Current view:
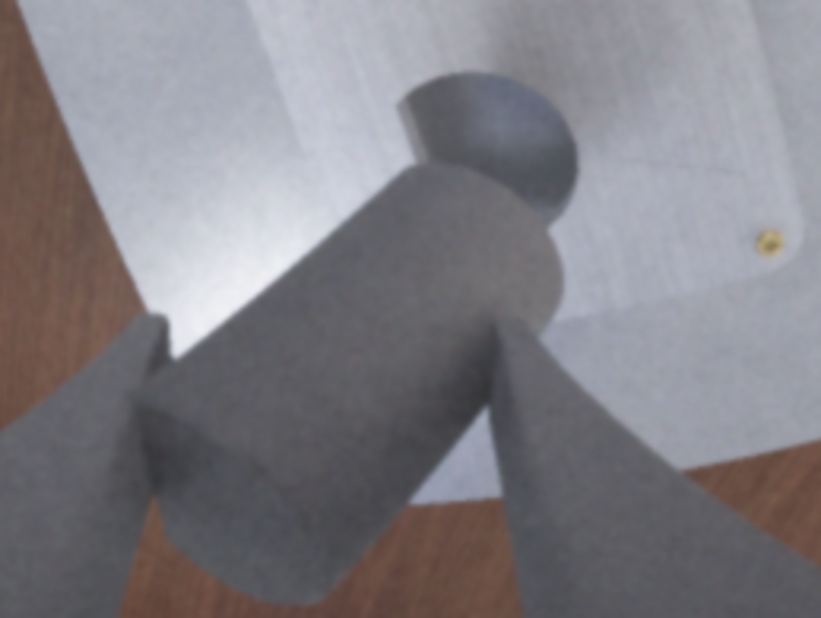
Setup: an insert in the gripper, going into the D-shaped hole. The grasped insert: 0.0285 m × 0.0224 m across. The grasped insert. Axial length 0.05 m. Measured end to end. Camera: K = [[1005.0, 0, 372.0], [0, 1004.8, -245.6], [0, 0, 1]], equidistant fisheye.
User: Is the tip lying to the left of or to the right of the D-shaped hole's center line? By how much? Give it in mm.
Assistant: 2.5 mm right

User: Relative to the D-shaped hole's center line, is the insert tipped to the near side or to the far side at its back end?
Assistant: Far side

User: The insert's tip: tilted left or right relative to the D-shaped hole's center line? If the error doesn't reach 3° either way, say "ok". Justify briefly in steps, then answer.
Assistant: Tip at (464, 253)
50 mm back along its center line: (208, 508)
If it were straight, that would be at (360, 533)
The difference has a component of 155.1 px left
At about 11.0 px/mm, that's 155.1 / 11.0 = 14.1 mm
Its back end leans asin(14.1 / 50) = 16° that way, so its tip points right
Answer: Right

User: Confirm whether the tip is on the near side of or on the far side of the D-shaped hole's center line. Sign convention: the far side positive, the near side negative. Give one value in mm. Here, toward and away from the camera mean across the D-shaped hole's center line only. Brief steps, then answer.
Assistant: Tip at (464, 253), D-shaped hole at (476, 164)
Gap along the axis ≈ 20.4 mm
Pushed straight in, it lands at (489, 181)
Its miss has a component of 12.4 px to the far side
Scale that way ≈ 5.9 px/mm
Offset = 12.4 / 5.9 = 2.1 mm
Answer: 2.1

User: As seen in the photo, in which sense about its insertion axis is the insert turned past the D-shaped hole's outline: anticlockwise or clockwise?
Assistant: clockwise
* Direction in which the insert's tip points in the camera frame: [0.55, -0.16, 0.82]
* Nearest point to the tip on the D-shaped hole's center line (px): (450, 235)
